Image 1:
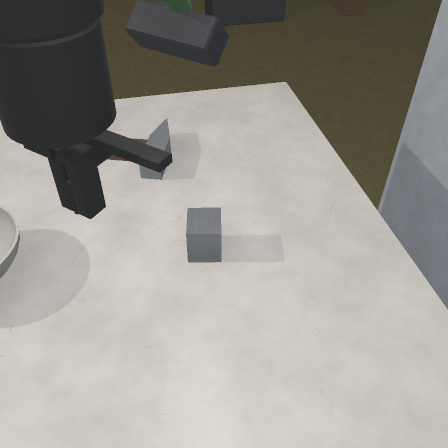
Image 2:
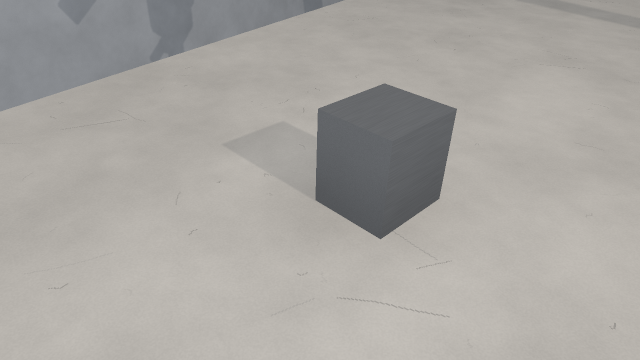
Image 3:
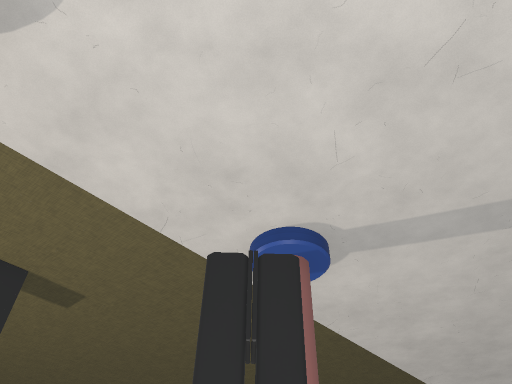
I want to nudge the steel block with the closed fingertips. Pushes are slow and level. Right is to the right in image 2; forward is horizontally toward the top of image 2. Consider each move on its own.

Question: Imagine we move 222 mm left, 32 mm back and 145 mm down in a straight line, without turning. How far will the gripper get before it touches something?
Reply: All the way

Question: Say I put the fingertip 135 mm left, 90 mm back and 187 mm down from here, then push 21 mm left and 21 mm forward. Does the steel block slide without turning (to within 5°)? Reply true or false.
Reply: true

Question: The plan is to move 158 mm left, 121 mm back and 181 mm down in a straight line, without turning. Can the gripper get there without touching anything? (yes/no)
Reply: yes
